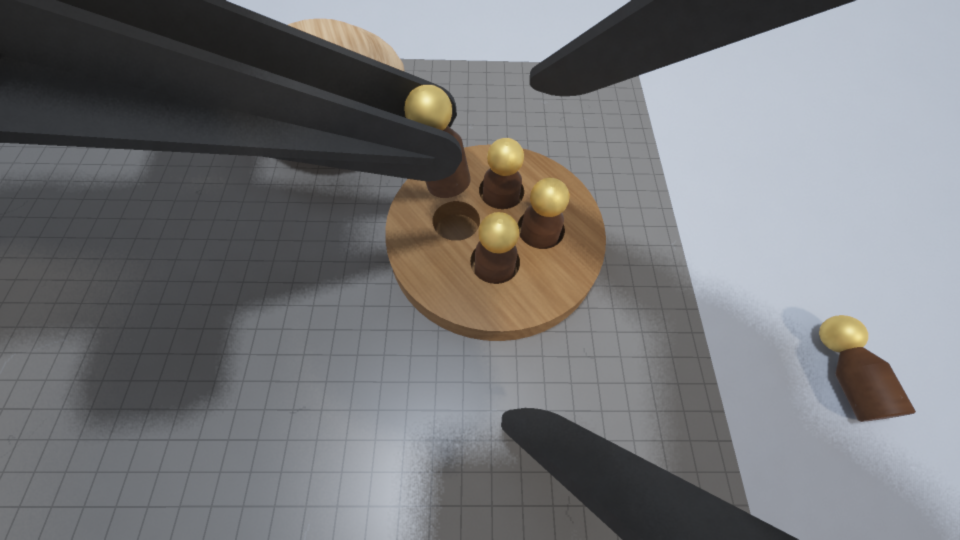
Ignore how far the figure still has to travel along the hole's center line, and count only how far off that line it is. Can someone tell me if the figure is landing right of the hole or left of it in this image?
It's landing left of it.

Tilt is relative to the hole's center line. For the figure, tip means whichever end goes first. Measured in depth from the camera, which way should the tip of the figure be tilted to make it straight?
Away from the camera

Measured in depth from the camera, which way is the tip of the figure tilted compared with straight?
Toward the camera

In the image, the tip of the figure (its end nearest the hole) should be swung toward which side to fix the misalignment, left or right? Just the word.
left
